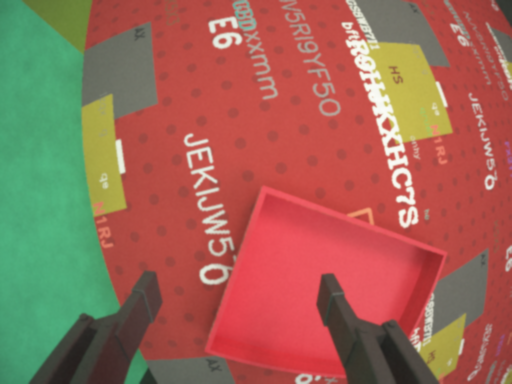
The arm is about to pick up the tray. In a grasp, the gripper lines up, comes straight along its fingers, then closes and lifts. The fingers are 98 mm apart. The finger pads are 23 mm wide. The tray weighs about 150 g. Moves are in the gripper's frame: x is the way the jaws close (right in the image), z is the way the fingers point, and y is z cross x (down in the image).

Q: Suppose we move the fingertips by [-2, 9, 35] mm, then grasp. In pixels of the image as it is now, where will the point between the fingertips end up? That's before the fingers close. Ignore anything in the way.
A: [236, 273]

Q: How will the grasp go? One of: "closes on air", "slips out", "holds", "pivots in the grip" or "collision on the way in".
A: closes on air
